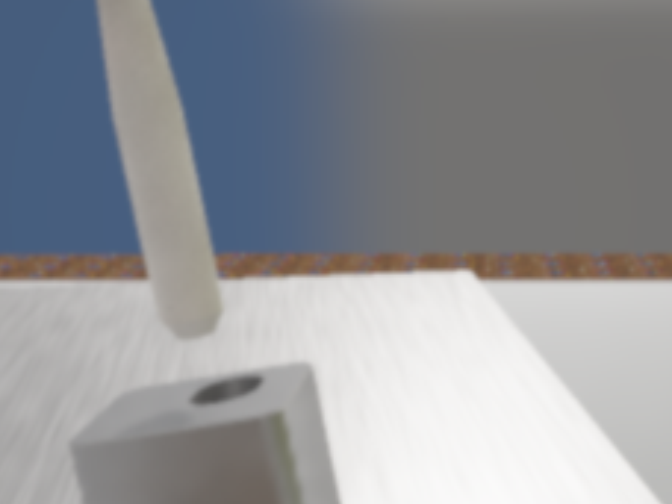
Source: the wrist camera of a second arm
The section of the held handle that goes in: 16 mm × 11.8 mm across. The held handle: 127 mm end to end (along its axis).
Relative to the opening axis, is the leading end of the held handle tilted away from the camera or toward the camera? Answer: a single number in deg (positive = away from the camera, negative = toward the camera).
0
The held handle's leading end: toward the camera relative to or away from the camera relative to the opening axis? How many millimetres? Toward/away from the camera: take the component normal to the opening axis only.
Hard to tell from this view: somewhere between 2 mm away and 12 mm away. A closer look or another angle would help.
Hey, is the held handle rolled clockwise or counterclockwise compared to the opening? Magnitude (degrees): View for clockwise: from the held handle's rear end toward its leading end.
counterclockwise, 28°
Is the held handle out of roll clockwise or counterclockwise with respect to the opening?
counterclockwise
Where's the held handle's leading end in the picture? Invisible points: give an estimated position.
(195, 334)
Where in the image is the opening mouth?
(226, 389)
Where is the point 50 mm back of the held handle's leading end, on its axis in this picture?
(138, 74)
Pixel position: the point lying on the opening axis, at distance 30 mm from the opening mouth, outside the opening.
(193, 234)
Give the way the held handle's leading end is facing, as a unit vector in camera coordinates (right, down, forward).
[0.19, 0.97, 0.12]
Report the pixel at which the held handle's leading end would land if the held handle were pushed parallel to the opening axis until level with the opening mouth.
(207, 388)
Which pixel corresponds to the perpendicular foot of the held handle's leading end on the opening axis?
(214, 334)
